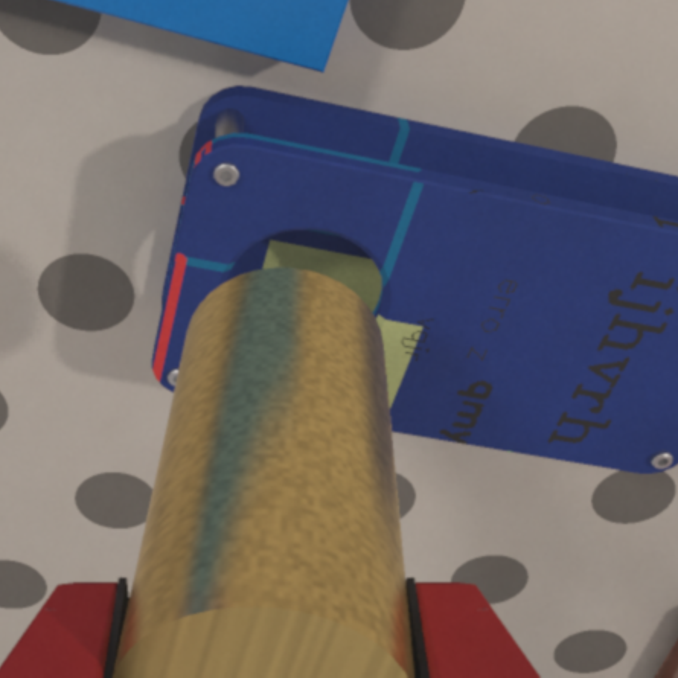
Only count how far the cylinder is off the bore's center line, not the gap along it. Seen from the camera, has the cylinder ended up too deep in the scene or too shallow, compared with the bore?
Too shallow
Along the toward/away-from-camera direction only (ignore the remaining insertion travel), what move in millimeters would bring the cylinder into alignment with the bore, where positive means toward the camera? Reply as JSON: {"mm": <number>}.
{"mm": -17.5}
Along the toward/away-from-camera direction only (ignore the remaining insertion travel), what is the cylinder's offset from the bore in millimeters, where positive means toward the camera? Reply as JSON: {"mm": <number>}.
{"mm": 17.5}
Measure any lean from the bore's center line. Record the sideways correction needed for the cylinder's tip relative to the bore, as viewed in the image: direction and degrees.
Left, 3°
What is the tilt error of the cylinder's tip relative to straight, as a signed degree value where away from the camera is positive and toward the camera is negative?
+3°
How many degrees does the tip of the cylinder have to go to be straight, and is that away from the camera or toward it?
3°, toward the camera
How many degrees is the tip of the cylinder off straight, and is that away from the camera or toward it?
3°, away from the camera
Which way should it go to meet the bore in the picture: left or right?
Right
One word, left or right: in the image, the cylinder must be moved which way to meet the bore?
right
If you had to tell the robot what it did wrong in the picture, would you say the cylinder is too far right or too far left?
I'd say it's too far left.
